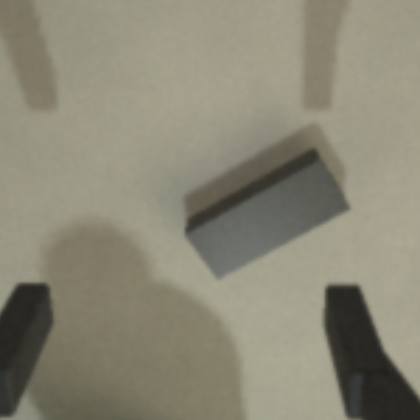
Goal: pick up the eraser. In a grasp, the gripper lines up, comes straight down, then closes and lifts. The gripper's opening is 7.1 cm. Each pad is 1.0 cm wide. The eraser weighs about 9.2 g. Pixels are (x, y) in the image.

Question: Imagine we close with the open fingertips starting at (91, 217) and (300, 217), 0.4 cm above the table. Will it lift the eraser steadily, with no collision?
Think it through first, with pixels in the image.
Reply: Way in: a finger hits the eraser at (330, 219).
Answer: No.
